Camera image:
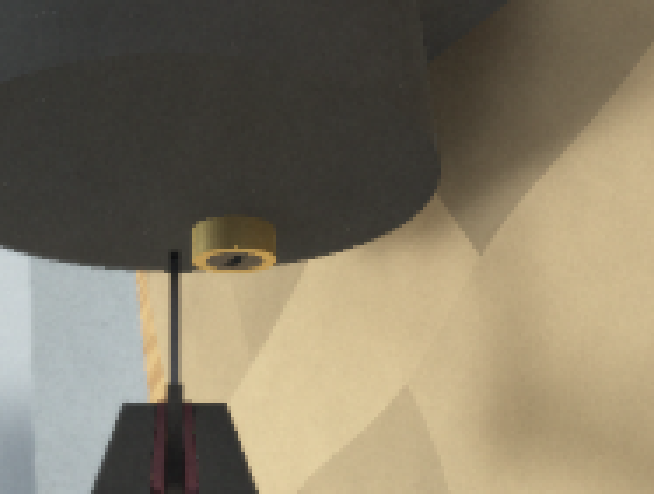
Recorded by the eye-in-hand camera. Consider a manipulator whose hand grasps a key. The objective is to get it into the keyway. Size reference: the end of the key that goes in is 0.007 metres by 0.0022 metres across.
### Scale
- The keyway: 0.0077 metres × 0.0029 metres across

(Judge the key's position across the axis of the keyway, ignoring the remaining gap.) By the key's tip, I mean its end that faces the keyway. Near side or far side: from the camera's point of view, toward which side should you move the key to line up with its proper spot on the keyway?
Far side
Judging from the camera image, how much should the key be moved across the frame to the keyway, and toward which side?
13 mm toward the right
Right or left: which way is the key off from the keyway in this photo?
It's off to the left.
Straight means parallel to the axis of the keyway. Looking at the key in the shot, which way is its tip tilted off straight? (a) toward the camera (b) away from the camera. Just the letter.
b
